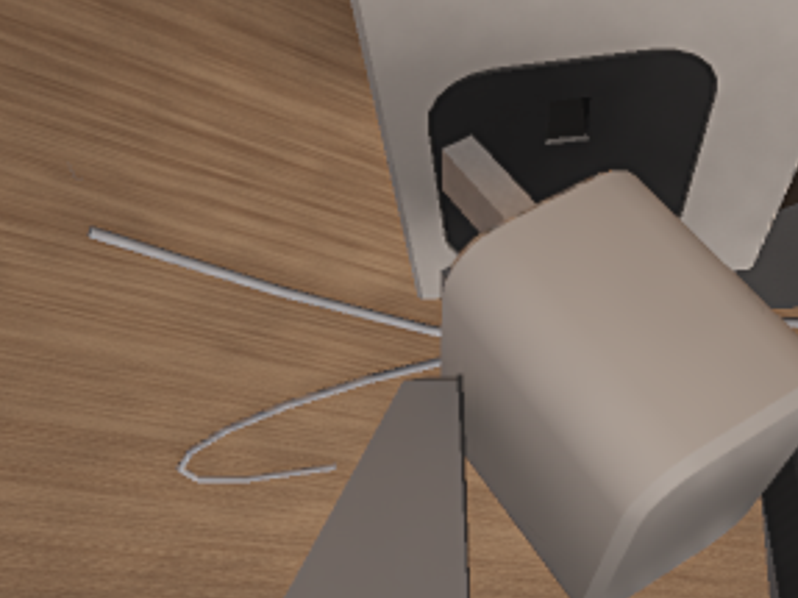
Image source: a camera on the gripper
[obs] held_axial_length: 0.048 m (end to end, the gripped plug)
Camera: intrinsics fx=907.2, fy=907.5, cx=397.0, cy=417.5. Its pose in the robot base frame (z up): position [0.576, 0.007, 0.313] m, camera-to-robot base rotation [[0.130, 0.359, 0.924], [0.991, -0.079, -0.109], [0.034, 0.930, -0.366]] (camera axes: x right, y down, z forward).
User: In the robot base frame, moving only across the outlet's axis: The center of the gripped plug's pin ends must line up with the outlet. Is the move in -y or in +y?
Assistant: +y
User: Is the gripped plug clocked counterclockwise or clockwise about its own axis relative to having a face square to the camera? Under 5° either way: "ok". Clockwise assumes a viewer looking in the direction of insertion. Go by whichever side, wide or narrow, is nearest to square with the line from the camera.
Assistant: clockwise
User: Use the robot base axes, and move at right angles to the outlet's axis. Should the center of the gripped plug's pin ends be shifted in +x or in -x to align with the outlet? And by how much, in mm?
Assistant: 5.5 mm +x
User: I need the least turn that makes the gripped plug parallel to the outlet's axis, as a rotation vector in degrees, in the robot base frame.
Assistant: [31, 4, 0]
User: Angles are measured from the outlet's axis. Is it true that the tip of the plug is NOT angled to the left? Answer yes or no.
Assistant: no
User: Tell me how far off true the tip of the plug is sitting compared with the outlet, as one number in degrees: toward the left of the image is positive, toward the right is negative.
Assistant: 30.7°
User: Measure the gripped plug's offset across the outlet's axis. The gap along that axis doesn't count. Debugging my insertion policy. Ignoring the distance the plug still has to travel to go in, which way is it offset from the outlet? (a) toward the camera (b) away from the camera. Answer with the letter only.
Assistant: a
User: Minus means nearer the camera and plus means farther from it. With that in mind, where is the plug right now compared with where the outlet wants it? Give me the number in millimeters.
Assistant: -6.1 mm
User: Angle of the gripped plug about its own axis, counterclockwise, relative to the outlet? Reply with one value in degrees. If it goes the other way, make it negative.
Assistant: -8.1
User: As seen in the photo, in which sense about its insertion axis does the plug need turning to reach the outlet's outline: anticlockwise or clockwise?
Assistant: anticlockwise
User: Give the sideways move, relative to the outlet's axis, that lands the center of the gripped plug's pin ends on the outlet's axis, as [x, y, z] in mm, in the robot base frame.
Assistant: [5.5, 15.5, 0.0]
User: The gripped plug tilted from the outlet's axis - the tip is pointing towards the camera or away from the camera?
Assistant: away
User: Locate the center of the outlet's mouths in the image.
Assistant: (565, 175)
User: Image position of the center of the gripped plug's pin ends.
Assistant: (452, 223)
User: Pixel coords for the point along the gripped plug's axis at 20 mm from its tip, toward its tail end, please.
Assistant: (544, 332)
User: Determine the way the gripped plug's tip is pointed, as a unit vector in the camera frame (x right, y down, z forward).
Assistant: [-0.52, -0.73, 0.43]
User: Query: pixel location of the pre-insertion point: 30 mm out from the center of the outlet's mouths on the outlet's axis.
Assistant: (589, 377)
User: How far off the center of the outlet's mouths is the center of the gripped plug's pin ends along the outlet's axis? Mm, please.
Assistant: 9.5 mm
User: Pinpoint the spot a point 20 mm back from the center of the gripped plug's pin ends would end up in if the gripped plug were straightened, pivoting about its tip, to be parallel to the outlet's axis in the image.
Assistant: (461, 365)
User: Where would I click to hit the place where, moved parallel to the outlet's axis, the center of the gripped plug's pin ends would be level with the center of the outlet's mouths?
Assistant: (448, 162)
